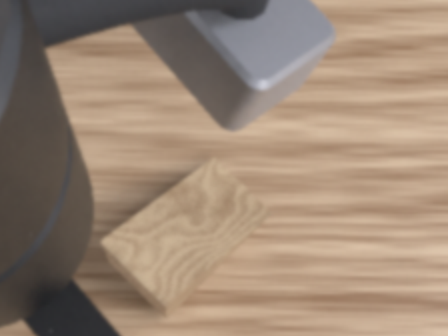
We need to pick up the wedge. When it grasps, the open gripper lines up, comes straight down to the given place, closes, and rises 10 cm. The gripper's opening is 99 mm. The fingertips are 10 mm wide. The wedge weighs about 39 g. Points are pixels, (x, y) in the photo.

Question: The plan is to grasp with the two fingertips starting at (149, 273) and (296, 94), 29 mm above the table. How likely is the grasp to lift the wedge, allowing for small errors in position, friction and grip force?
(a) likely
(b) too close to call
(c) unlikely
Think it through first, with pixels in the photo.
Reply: Way in: a finger hits the wedge at (145, 280).
Answer: c
